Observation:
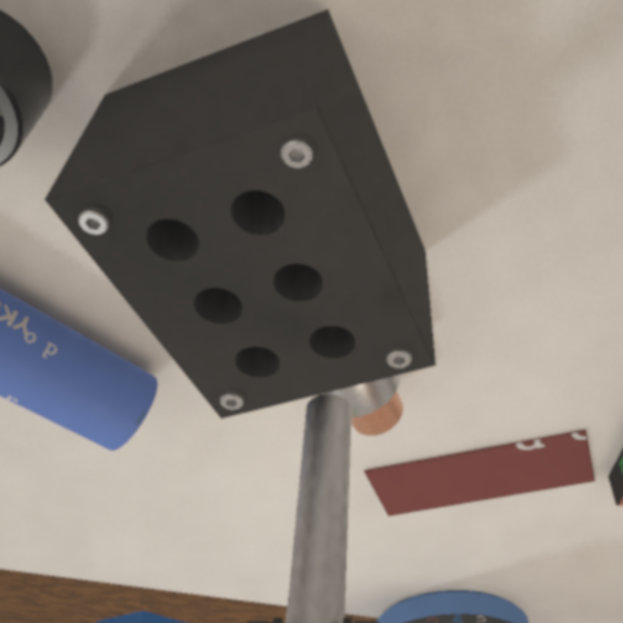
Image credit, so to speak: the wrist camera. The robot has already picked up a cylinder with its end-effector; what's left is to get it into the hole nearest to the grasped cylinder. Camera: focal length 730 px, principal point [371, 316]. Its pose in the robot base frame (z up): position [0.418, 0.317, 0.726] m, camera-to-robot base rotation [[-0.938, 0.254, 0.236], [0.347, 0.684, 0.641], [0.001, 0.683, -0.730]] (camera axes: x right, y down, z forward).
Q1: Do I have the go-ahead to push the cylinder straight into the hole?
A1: Yes. It's lined up and straight, so slide it straight in.

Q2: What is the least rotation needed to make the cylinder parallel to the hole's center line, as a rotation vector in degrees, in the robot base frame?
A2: [0, 0, 0]

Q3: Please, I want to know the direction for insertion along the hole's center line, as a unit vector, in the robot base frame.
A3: [0.00, 0.00, -1.00]

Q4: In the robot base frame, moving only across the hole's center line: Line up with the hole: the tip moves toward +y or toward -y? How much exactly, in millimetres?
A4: 0 mm
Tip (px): [329, 409]
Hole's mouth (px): [332, 342]
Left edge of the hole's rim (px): [309, 341]
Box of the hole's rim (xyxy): [309, 325, 355, 358]
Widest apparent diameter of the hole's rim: 47 px
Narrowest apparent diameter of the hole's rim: 33 px
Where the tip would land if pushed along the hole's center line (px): [332, 342]
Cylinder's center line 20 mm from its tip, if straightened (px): [323, 516]
